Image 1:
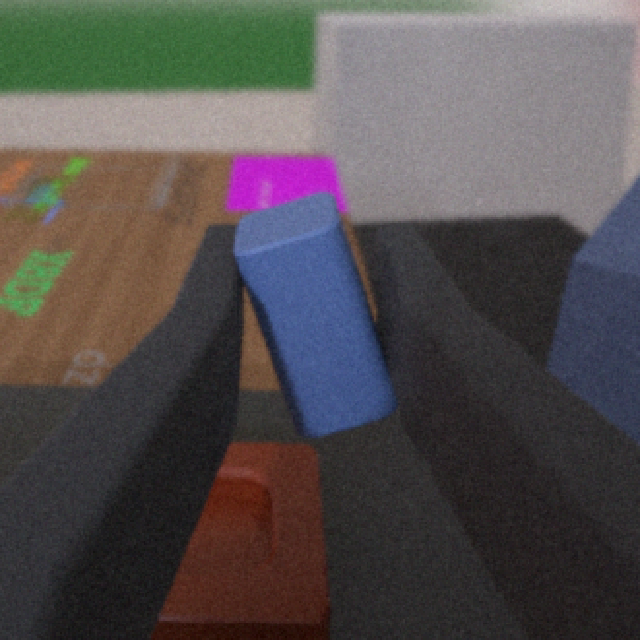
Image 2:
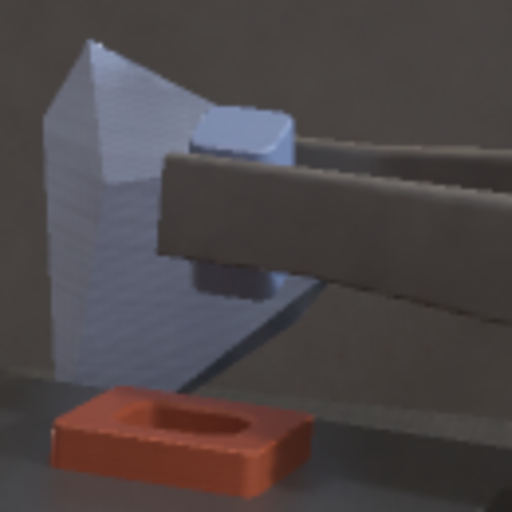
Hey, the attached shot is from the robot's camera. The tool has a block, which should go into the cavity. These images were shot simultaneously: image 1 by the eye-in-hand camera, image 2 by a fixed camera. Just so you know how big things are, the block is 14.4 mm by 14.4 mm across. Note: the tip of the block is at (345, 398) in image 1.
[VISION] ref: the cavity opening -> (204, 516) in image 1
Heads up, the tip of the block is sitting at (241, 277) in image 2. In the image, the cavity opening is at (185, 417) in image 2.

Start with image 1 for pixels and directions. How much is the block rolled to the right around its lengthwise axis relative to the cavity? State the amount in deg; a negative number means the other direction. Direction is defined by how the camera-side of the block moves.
0
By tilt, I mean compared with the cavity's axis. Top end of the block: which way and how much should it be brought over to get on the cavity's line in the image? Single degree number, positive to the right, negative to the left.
19°
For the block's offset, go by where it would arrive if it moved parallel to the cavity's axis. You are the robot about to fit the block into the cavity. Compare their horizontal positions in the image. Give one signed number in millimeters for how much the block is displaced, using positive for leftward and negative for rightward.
-19.5 mm
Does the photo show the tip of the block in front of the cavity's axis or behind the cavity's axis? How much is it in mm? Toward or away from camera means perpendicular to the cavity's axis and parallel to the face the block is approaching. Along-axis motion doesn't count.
in front, 1.5 mm
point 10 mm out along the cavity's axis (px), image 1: (205, 453)
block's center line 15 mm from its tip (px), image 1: (312, 301)
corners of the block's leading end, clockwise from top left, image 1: (297, 384), (384, 358), (399, 414), (300, 443)
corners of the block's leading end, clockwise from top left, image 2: (215, 253), (293, 264), (269, 302), (189, 291)
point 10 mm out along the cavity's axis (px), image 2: (190, 356)
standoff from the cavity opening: 20.0 mm
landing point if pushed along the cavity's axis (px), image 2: (230, 397)
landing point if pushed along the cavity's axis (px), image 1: (340, 527)
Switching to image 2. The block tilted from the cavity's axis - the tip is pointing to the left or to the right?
right
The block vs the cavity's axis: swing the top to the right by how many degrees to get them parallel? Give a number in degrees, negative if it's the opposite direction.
5
